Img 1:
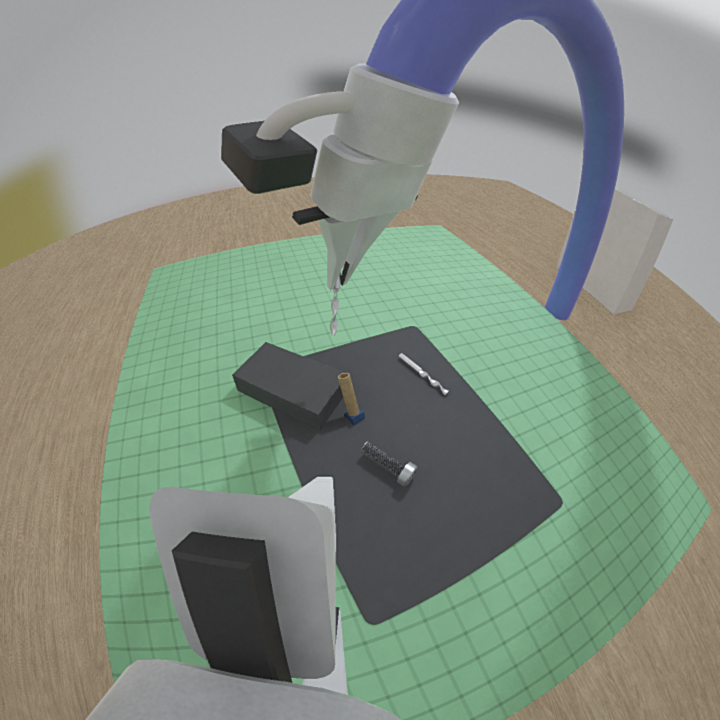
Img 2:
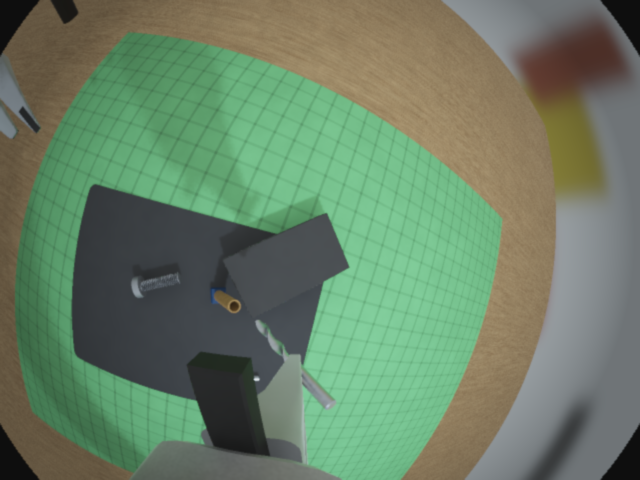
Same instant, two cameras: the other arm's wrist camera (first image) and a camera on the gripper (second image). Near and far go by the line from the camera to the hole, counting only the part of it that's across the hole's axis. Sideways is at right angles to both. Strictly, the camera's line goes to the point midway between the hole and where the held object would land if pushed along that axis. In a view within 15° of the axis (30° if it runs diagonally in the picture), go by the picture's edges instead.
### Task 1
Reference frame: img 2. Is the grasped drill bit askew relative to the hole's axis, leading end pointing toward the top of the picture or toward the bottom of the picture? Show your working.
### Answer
Leading end at (259, 322)
50 mm back along its center line: (297, 369)
If it were straight, that would be at (301, 346)
The difference has a component of 22.9 px toward the bottom of the picture
At about 1.68 px/mm, that's 22.9 / 1.68 = 13.6 mm
Its back end leans asin(13.6 / 50) = 16° that way, so its leading end points toward the top of the picture
Answer: Up
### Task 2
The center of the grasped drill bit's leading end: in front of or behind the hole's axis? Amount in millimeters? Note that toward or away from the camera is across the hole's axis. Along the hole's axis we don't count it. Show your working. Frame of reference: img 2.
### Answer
Img 2: leading end at (259, 322), hole at (234, 306)
Img 1: leading end at (333, 334), hole at (343, 375)
Let g be the gap along the axis, d the offset away from img 2's camera, and s the offset downward in img 2
s ≈ -0.1 mm
In img 2 it looks 21.5 mm out along the axis: 0.42 g + 0.91 d = 21.5
In img 1 it looks 40.3 mm out along the axis: 0.89 g + 0.45 d - 0.09 s = 40.3
Solving: g = 43.5 mm, d = 3.6 mm
Answer: Behind, 3.6 mm
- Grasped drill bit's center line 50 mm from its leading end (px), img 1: (336, 282)
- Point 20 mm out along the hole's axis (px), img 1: (338, 358)
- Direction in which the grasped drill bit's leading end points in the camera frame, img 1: [-0.07, 0.96, 0.28]
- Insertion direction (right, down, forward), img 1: [0.21, 0.86, 0.46]
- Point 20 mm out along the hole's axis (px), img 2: (243, 312)
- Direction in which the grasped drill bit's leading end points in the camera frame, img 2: [-0.62, -0.33, 0.72]
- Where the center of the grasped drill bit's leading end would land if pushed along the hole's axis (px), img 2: (237, 308)
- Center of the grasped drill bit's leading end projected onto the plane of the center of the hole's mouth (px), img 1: (343, 374)
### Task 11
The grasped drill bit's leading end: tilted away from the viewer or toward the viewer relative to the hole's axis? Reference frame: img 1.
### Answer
Toward
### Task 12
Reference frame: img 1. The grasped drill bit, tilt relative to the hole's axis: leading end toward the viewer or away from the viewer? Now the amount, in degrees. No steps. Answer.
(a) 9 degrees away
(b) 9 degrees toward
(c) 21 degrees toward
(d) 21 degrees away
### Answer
b
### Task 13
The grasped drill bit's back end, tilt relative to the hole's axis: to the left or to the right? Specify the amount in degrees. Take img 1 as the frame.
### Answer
Right, 18 degrees
